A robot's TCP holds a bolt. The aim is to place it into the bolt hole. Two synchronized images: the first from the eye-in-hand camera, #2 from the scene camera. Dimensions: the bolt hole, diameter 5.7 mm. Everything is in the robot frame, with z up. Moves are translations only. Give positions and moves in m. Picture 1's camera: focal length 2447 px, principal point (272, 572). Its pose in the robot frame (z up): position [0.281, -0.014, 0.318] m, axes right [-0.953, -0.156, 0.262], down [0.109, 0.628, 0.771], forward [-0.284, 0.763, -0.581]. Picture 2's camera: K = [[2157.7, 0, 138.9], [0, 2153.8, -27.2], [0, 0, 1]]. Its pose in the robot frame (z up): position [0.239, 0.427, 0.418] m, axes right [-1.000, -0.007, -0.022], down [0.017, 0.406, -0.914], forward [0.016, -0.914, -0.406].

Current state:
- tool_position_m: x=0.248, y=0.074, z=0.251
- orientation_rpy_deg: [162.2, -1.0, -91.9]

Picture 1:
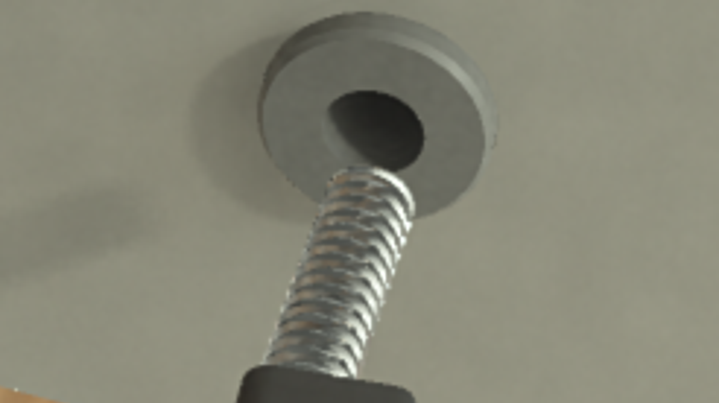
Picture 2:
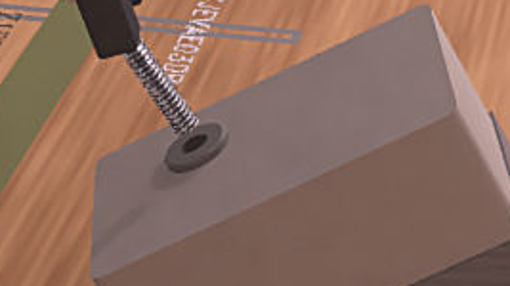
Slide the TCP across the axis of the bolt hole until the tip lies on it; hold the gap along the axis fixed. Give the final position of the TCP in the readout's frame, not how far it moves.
x=0.249, y=0.073, z=0.251
